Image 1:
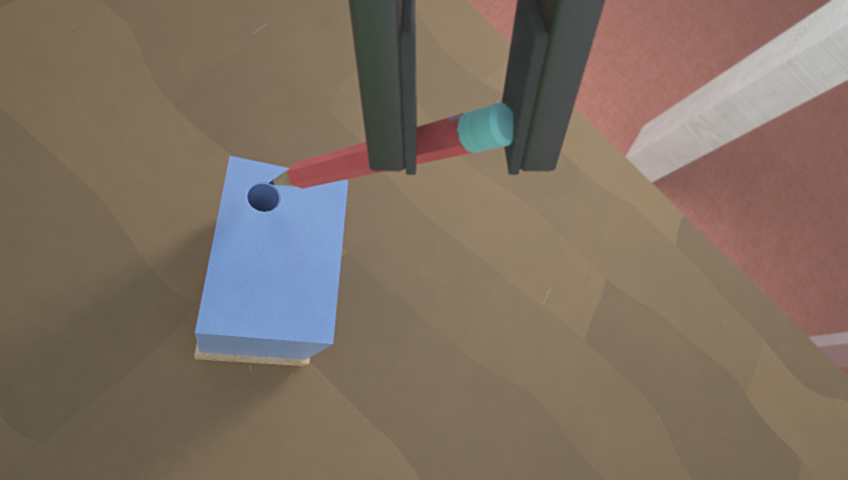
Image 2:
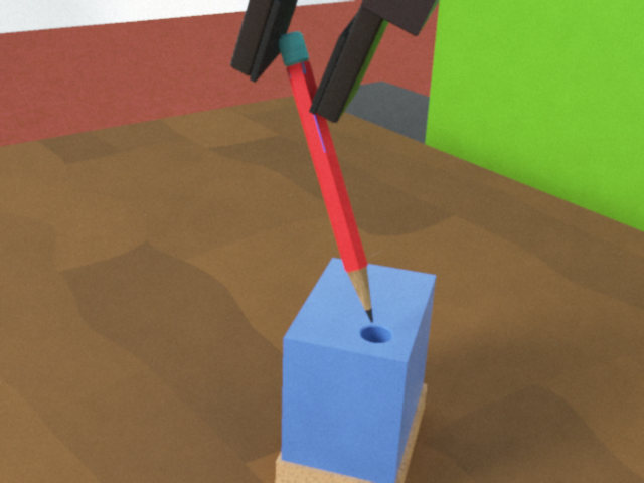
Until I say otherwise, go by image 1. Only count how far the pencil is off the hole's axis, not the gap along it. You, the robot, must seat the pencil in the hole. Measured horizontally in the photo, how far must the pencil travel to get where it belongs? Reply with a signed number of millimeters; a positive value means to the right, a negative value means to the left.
-1.0 mm

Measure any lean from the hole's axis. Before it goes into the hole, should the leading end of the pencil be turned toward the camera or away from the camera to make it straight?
toward

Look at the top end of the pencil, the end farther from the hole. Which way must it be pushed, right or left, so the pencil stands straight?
Left

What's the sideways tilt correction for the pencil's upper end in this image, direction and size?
Left, 23.6°

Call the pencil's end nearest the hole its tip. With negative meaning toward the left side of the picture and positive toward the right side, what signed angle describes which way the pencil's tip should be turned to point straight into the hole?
+23.6°

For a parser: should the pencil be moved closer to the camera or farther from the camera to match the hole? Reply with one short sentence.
It should be moved closer to the camera.

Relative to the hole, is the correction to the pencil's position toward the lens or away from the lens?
Toward the lens

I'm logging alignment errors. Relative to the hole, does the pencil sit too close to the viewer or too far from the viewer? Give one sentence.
It sits too far from the viewer.
